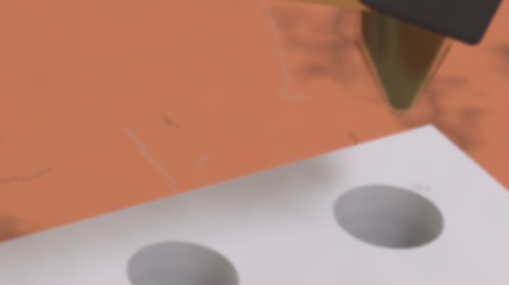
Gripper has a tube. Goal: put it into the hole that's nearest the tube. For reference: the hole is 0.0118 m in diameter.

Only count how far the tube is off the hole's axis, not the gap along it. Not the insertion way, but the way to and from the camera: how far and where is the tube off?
1 mm too close to the camera
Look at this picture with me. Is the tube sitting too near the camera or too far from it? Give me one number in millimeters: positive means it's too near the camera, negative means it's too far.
+1 mm
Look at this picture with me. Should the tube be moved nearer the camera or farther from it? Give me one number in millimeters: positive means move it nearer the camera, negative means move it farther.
-1 mm
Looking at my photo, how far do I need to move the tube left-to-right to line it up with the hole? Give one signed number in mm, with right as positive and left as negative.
+1 mm
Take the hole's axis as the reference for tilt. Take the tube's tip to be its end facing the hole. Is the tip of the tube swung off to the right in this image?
Yes.
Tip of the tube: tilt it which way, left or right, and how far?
6° to the left
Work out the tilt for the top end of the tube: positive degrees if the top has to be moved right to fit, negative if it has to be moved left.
+6°
